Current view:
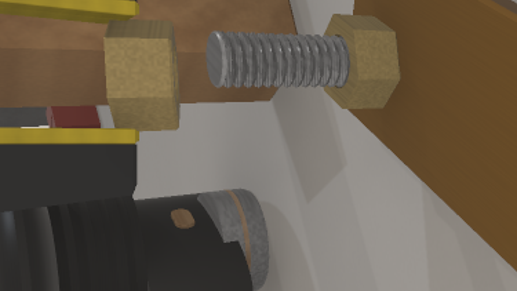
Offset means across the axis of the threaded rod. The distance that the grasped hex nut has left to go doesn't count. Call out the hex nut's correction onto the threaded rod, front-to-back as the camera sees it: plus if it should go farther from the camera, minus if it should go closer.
-2.4 mm
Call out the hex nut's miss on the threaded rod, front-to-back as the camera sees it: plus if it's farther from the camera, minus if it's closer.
+2.4 mm
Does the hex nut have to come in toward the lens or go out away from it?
in
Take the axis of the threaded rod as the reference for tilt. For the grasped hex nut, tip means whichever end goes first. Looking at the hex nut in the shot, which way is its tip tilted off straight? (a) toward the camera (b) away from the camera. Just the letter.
a
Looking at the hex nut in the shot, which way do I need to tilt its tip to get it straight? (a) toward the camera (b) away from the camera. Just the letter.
b
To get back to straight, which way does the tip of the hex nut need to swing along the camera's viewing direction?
Away from the camera
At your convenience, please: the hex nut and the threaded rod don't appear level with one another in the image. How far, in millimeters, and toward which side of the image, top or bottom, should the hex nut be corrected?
Toward the top, 2.2 mm
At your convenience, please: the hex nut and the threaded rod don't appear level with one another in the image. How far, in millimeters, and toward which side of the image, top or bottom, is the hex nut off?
Toward the bottom, 2.2 mm
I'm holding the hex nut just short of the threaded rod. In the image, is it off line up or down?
down
